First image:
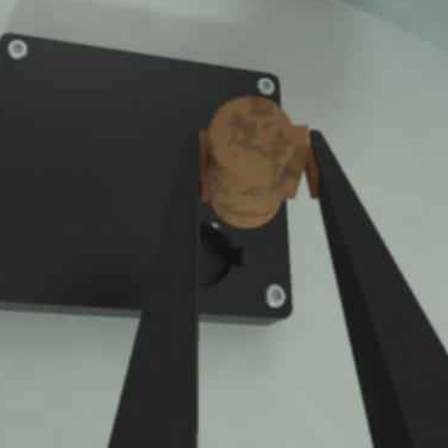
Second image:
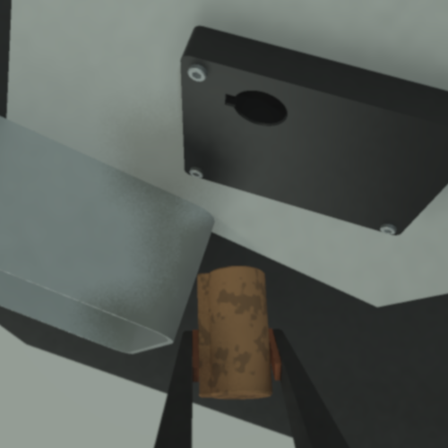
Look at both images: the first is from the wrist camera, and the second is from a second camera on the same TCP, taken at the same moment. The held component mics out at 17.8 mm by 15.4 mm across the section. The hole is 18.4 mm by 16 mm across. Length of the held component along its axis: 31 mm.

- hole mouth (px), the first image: (203, 252)
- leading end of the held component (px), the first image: (245, 191)
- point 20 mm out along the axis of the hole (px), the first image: (229, 233)
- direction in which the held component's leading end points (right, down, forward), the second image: [-0.02, -0.92, 0.38]
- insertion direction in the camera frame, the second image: [0.31, -0.88, 0.36]
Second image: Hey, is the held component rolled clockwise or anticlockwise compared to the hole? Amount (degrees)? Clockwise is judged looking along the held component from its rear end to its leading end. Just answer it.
anticlockwise, 1°
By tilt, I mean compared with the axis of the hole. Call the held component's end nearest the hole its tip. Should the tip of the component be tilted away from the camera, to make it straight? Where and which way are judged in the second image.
No
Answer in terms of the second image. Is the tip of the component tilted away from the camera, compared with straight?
Yes
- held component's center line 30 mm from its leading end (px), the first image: (250, 138)
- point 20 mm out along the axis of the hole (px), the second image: (241, 164)
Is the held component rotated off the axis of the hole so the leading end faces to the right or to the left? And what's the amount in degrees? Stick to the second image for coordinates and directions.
left, 19°
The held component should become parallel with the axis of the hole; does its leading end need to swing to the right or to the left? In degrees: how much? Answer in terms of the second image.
right, 19°
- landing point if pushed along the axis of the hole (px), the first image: (174, 251)
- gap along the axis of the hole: 52.4 mm
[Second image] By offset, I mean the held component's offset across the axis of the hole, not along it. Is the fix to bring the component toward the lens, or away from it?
Away from the lens, 0.8 mm.
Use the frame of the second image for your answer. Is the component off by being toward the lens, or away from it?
Toward the lens, 0.8 mm.
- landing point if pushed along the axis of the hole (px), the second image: (286, 115)
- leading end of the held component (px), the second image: (235, 274)
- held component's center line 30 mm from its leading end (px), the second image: (240, 391)
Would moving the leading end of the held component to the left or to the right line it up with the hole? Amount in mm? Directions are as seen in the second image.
left, 8.1 mm
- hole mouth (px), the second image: (259, 108)
